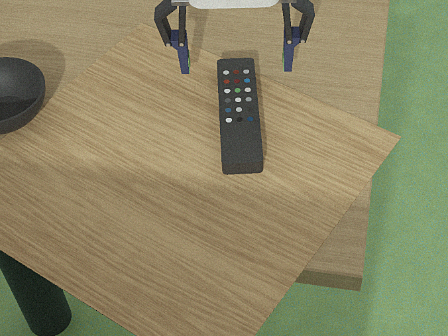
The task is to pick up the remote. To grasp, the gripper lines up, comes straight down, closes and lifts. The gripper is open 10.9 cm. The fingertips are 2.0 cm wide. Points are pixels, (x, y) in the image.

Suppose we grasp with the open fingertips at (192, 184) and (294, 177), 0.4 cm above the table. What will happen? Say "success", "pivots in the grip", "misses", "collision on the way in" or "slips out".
misses
